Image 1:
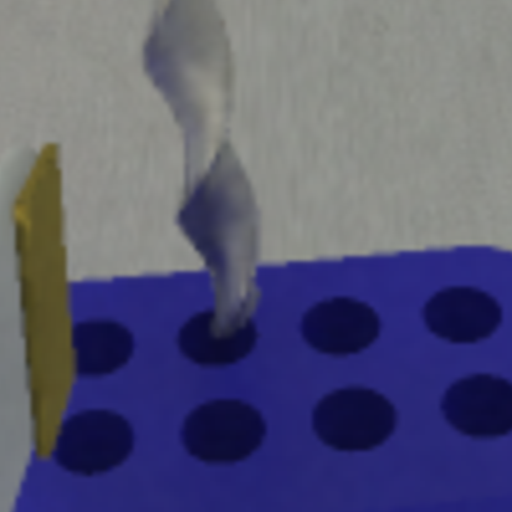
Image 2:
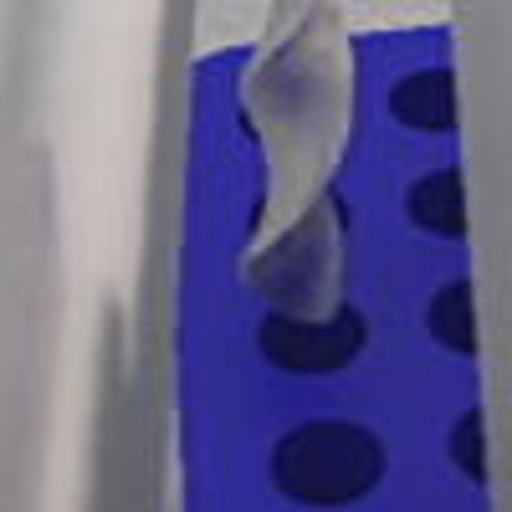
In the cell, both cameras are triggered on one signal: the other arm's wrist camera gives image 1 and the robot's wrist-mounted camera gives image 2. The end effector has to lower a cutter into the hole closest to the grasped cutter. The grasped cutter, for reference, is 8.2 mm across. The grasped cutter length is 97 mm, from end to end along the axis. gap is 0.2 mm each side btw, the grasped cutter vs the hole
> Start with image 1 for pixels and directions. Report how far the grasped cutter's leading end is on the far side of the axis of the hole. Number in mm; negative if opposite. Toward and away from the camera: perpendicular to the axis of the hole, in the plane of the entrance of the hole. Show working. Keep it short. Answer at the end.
Image 1: lower end at (236,311), hole at (217,337)
Image 2: lower end at (289,298), hole at (312,334)
Let g be the gap along the axis, d the offset away from image 1's camera, and s the offset to the right in image 1
s ≈ 2.3 mm
In image 1 it looks 2.5 mm out along the axis: 0.7 g + 0.71 d - 0.01 s = 2.5
In image 2 it looks -1.5 mm across the axis (right is positive): -1.0 d - 0.05 s = -1.5
Solving: g = 2.2 mm, d = 1.4 mm
=> 1.4

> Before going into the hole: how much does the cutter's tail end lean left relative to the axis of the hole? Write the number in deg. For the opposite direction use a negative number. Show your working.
Lower end at (236,311)
30 mm back along its center line: (195,102)
If it were straight, that would be at (212,84)
The difference has a component of 18.8 px left
At about 10.74 px/mm, that's 18.8 / 10.74 = 1.8 mm
Its tail end leans asin(1.8 / 30) = 3° that way, so its lower end points right
=> 3

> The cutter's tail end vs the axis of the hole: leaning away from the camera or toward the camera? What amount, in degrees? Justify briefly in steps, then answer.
If it were straight, the cutter would be seen about 45° from end-on
It's seen about 41° from end-on
Its tail end leans 45 - 41 = 4° toward the camera, so its lower end points away from the camera
=> Toward, 4°
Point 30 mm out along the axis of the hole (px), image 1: (190,114)
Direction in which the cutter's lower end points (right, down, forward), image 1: [0.09, 0.70, 0.71]
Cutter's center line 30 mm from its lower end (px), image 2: (298,30)
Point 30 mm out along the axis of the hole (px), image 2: (287,58)
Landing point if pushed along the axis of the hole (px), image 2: (291,315)
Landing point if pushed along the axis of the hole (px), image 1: (237,325)
